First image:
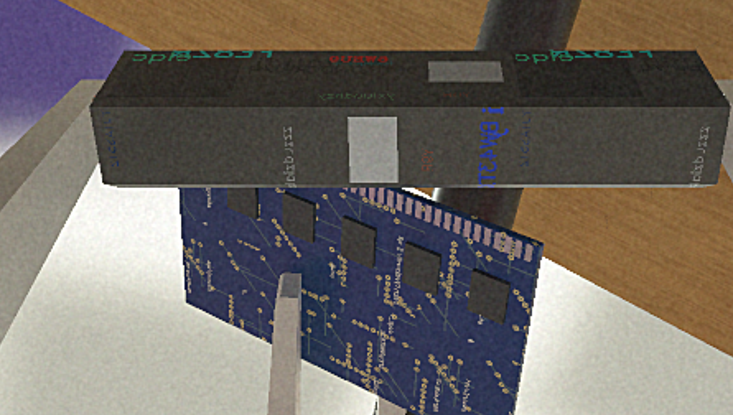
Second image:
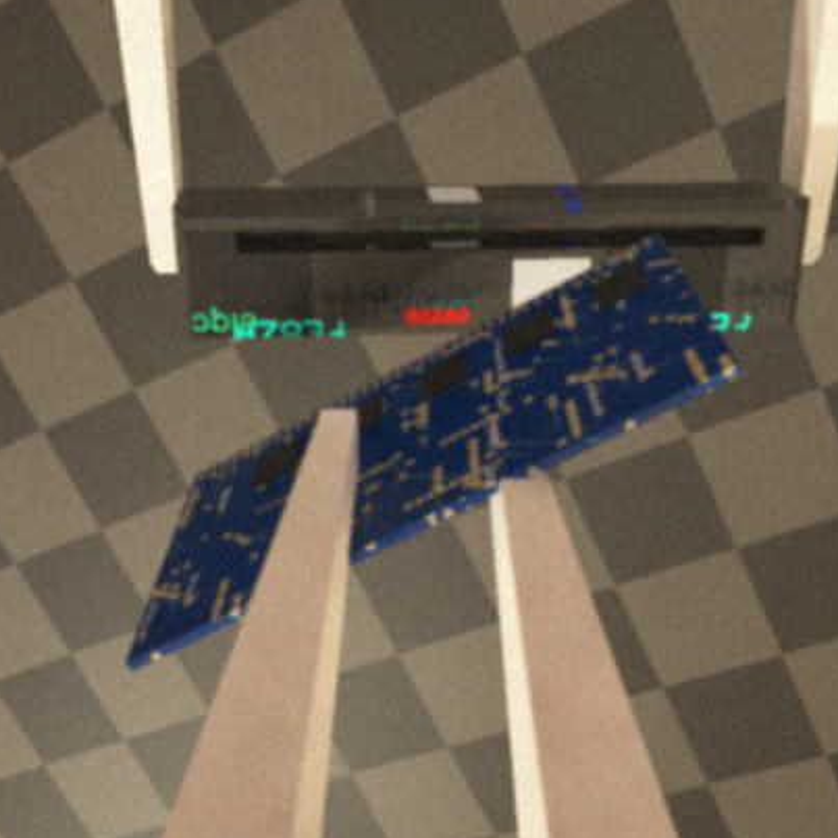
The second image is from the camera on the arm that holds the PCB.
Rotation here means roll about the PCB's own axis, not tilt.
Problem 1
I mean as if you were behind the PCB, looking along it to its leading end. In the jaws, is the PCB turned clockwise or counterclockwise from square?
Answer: Counterclockwise

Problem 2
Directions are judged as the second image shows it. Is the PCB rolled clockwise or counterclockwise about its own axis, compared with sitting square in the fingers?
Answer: Counterclockwise

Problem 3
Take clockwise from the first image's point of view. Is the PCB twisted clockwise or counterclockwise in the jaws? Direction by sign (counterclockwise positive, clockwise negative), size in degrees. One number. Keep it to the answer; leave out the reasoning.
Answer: -30

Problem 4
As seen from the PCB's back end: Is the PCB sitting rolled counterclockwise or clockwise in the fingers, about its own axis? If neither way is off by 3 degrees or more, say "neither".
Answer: Counterclockwise
